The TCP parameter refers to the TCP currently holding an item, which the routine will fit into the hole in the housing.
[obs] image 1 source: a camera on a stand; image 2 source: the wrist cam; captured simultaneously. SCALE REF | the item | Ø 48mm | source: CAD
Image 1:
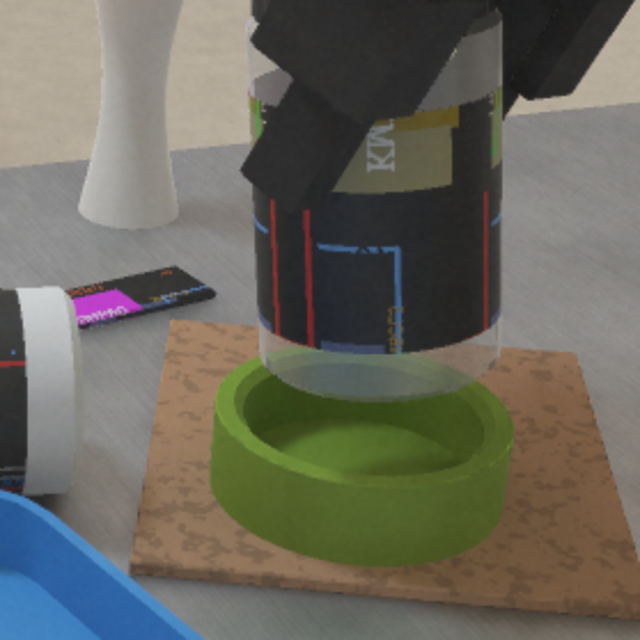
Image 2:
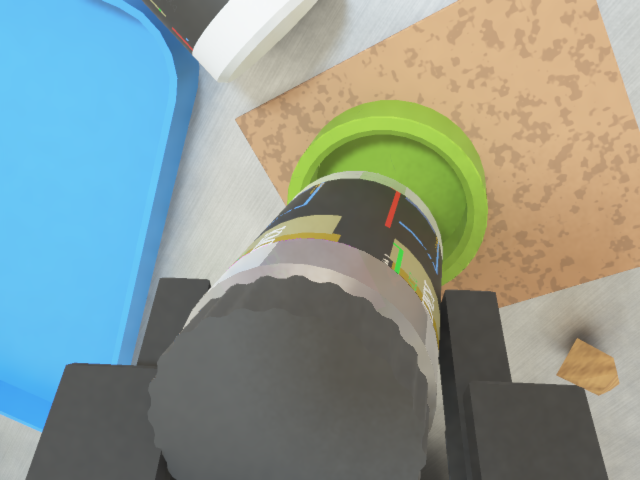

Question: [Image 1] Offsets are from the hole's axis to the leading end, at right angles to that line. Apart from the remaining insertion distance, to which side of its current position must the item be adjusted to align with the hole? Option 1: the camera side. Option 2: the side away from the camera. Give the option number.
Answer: 2

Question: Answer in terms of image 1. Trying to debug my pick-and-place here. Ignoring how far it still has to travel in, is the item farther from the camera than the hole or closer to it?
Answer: Closer

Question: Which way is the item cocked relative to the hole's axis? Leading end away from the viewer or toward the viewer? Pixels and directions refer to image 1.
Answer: toward

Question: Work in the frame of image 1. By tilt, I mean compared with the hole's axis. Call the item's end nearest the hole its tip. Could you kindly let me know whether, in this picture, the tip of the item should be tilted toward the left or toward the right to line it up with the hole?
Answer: The tip should be tilted toward the left.

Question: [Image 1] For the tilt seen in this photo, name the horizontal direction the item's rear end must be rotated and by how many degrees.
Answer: Right, 7.2°
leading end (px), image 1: (379, 358)
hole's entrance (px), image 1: (364, 409)
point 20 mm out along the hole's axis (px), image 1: (374, 323)
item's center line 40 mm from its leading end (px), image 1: (375, 167)
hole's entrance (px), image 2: (383, 215)
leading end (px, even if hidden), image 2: (358, 249)
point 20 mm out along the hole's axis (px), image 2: (374, 245)
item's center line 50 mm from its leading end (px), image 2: (323, 334)
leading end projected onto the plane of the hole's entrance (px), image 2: (366, 226)
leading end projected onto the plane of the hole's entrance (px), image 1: (371, 425)
